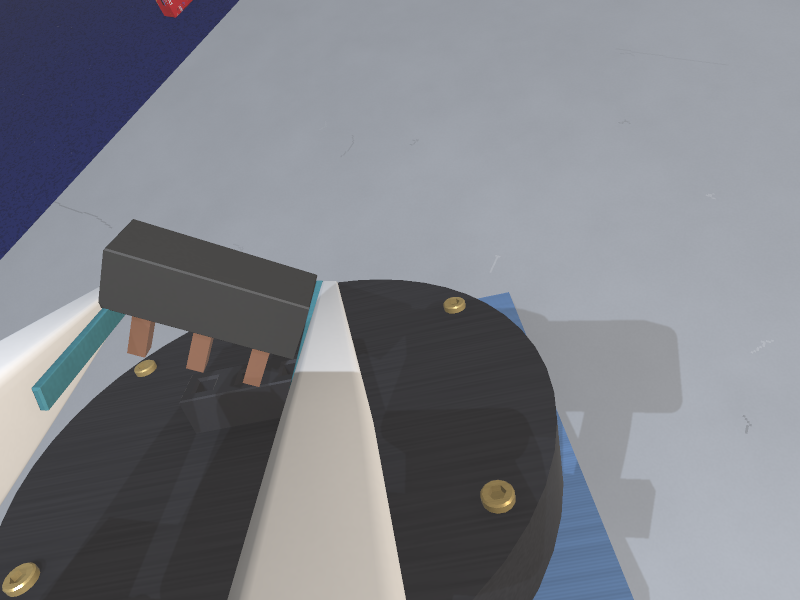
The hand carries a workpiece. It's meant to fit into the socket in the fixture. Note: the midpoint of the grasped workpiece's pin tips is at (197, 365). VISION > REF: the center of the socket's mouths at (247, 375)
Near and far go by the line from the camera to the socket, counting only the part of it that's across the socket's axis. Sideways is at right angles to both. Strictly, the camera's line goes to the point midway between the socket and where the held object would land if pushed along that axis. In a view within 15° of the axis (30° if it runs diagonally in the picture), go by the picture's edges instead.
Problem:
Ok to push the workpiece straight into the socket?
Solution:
No. Swing the workpiece's tail end 27.6° to the left and 18.2° away from the viewer, pivoting on its leading end. Move the workpiece 0.0092 m to the right and 0.0203 m away from the viewer. Then push it straight in.
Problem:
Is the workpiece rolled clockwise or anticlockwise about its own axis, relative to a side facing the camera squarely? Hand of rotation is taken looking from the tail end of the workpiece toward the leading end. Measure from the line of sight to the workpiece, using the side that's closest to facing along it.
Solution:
Clockwise
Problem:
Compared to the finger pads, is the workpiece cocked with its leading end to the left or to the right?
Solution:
Left
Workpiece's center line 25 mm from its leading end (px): (218, 268)
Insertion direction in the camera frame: [0.22, 0.84, 0.51]
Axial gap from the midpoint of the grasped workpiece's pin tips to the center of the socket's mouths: 0.0208 m
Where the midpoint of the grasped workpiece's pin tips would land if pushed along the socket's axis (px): (233, 434)
